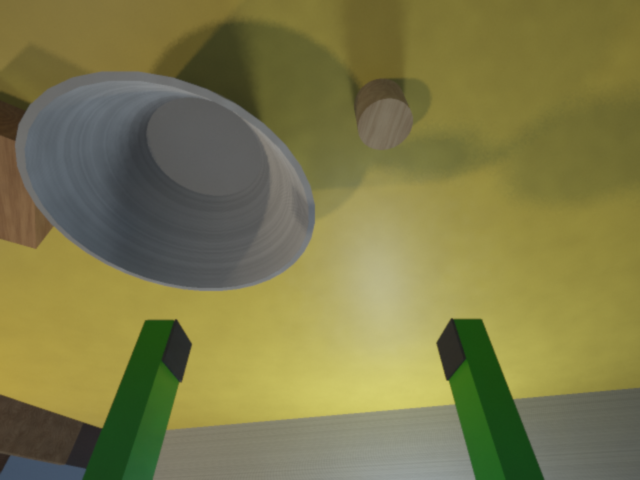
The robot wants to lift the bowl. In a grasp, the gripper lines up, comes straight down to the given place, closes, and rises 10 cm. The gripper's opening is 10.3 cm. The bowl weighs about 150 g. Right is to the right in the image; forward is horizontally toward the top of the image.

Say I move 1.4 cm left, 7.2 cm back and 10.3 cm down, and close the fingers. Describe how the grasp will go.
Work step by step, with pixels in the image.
Open fingertips: (231, 253) and (364, 253)
Their height above the table: 2.9 cm
Way in: a finger hits the bowl at (221, 287).
Answer: A finger hits the bowl on the way in.

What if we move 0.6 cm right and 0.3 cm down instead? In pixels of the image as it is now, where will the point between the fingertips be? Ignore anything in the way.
(330, 323)

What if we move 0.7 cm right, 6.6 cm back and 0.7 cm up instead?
(329, 402)
